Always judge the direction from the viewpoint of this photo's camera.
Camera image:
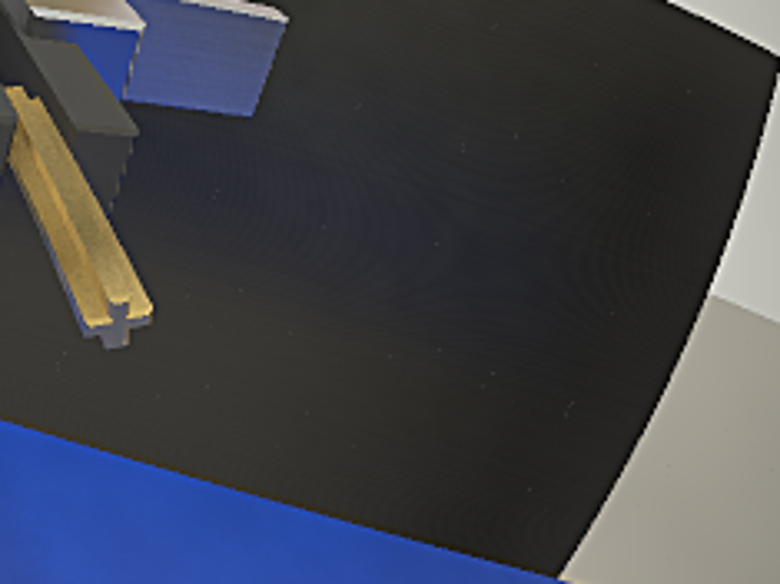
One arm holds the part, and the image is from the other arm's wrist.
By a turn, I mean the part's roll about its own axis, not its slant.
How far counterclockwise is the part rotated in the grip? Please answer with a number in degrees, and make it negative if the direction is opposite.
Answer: 17.0
